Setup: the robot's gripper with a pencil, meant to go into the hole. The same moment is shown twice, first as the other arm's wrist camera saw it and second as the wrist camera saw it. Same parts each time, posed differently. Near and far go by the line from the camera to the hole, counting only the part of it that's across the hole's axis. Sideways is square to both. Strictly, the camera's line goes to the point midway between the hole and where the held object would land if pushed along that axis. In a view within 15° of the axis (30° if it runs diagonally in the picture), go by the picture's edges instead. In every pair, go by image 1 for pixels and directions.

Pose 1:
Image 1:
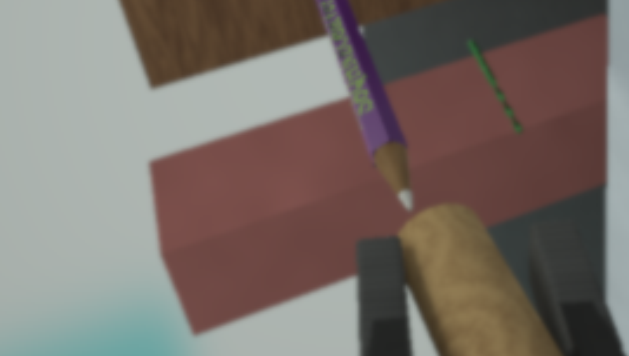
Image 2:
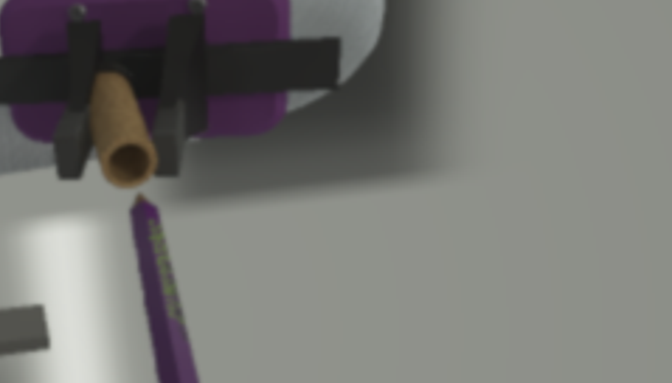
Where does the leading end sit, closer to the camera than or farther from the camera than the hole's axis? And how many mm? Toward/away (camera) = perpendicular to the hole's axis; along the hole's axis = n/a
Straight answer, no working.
Farther, 2.5 mm
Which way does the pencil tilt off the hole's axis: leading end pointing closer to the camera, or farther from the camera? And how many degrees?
Farther, 3 degrees
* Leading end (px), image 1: (410, 209)
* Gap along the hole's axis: 10.0 mm

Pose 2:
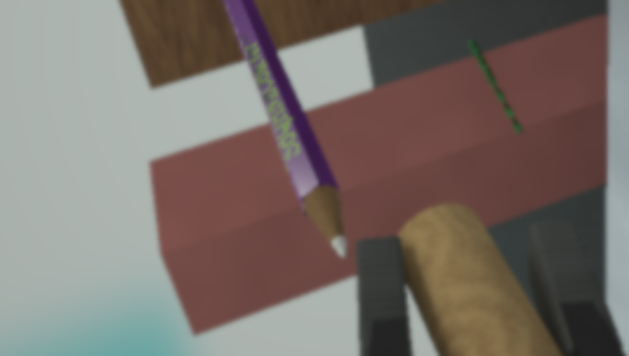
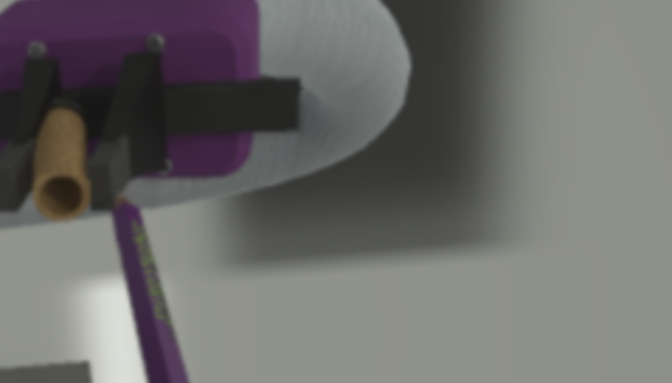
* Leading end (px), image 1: (344, 256)
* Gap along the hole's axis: 2.0 mm

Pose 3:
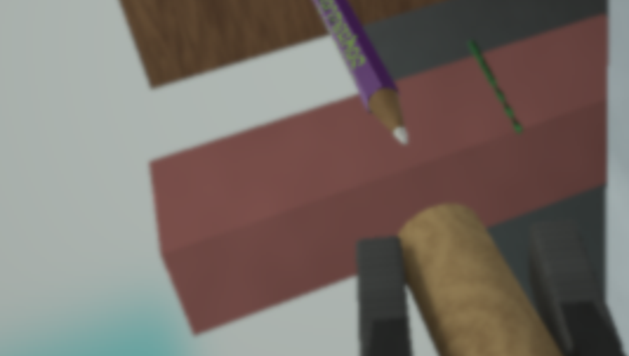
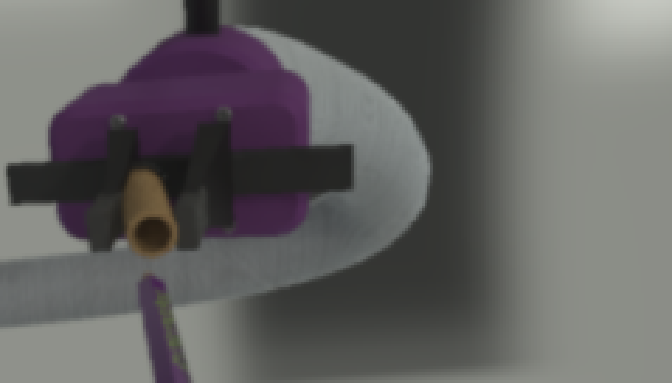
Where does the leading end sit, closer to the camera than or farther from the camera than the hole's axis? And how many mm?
Farther, 2.2 mm
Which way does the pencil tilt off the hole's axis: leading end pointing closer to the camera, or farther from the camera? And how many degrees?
Farther, 2 degrees
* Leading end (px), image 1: (405, 142)
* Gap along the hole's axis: 24.1 mm

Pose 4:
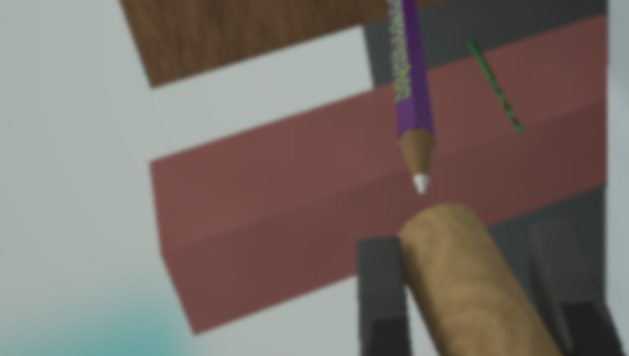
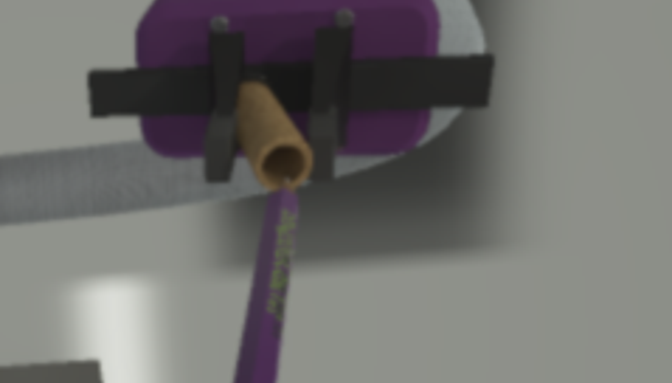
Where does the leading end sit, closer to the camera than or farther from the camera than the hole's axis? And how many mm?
0.0 mm
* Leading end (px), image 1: (422, 192)
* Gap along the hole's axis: 9.4 mm

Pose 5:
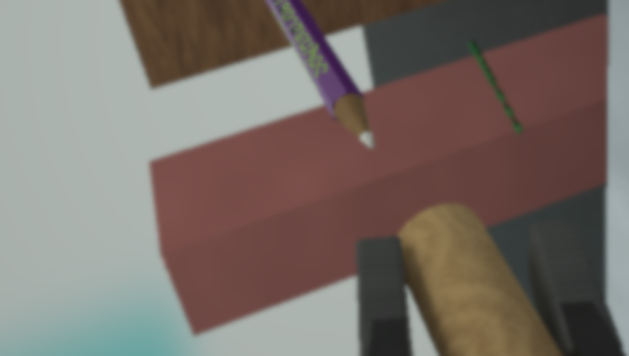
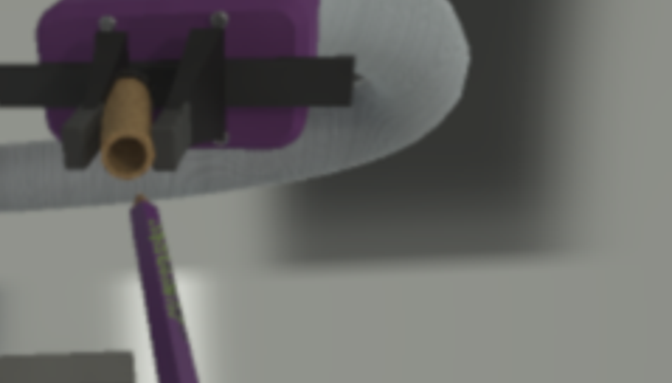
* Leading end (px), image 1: (372, 146)
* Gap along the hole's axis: 23.9 mm
